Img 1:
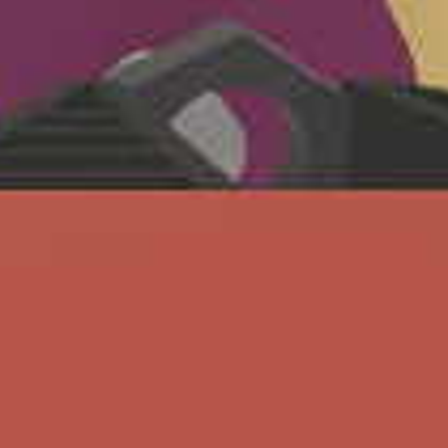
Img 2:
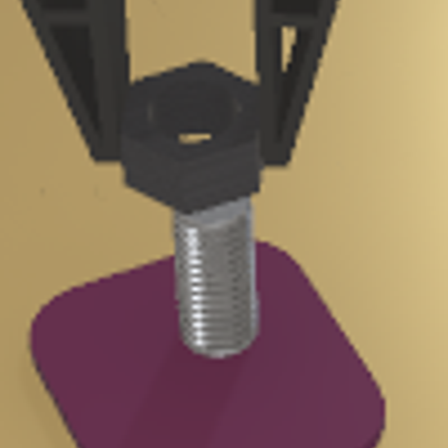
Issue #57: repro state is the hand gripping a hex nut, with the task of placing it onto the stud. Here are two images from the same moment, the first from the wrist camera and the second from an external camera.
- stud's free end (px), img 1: [185, 153]
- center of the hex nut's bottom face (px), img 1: [216, 137]
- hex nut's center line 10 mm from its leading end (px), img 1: [233, 160]
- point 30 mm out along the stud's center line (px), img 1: [235, 226]
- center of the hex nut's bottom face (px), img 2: [196, 164]
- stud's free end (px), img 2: [211, 197]
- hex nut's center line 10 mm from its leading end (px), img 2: [193, 111]
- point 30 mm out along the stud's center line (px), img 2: [202, 38]
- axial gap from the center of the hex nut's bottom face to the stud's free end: 9.5 mm
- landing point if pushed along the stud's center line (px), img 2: [199, 213]
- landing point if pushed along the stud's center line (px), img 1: [201, 118]
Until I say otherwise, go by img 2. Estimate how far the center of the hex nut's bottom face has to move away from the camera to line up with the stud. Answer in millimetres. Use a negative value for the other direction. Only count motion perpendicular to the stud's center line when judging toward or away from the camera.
3.1
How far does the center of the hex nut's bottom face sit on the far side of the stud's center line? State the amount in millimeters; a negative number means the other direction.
-3.1
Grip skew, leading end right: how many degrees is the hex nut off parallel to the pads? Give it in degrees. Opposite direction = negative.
0.0
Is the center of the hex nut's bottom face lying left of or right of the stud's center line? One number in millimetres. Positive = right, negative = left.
-1.8
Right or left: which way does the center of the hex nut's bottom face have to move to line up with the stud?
right
